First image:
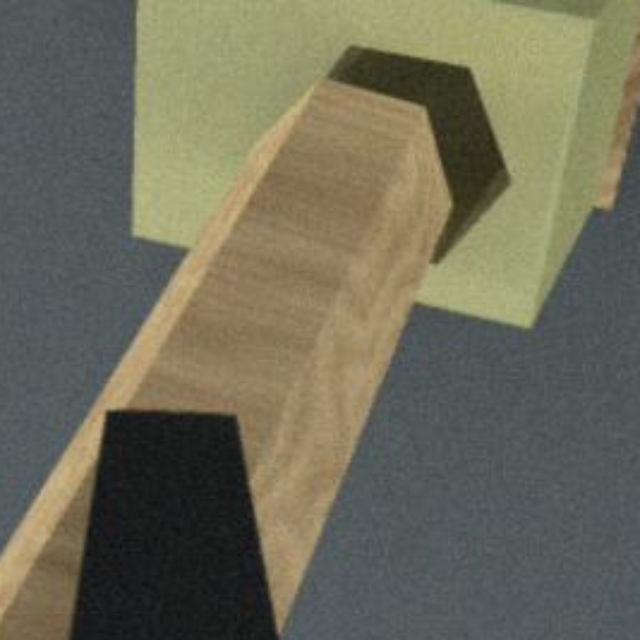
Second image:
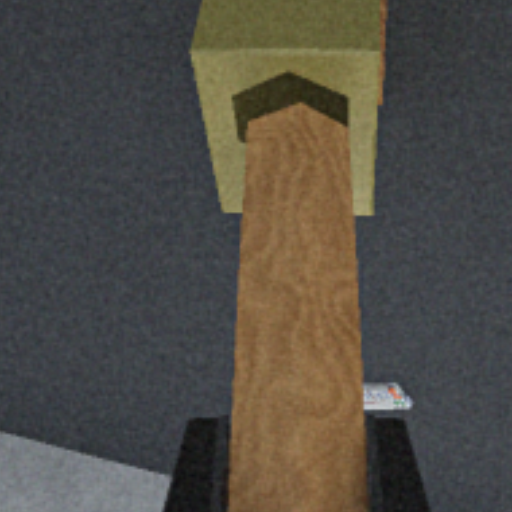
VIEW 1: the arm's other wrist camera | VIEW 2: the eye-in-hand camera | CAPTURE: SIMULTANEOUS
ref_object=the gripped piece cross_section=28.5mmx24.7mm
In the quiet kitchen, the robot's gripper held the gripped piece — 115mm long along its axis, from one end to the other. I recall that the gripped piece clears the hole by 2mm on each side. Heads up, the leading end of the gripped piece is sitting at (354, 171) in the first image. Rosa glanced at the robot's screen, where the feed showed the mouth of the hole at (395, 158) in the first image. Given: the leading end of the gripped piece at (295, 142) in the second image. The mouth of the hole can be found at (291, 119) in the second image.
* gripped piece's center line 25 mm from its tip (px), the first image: (307, 263)
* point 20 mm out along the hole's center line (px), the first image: (349, 217)
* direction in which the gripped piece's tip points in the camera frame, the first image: [0.32, -0.66, 0.68]
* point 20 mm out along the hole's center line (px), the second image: (285, 177)
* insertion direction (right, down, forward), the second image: [0.07, -0.93, 0.36]
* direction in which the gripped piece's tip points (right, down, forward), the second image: [0.00, -0.90, 0.44]
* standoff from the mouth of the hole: 4.2 mm
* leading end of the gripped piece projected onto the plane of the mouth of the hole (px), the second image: (296, 131)
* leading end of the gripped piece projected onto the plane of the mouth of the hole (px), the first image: (363, 159)
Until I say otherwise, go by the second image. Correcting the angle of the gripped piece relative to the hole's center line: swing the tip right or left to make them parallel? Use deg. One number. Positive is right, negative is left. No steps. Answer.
3.5
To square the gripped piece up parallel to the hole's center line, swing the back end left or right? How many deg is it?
3.5° left
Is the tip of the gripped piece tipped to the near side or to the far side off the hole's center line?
far side
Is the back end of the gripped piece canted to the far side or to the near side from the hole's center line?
near side
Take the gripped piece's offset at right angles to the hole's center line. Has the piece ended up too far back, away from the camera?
Yes
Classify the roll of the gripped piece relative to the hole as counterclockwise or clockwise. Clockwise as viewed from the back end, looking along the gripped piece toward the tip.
clockwise
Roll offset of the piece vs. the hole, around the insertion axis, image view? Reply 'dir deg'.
cw 7.4
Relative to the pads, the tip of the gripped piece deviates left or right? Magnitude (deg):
0.0°
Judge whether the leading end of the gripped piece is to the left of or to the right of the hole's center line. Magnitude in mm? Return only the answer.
1.6 mm right
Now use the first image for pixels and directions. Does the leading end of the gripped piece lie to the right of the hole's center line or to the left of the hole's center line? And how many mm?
4.4 mm left
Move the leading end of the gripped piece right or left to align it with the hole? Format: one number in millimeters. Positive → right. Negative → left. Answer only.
4.4
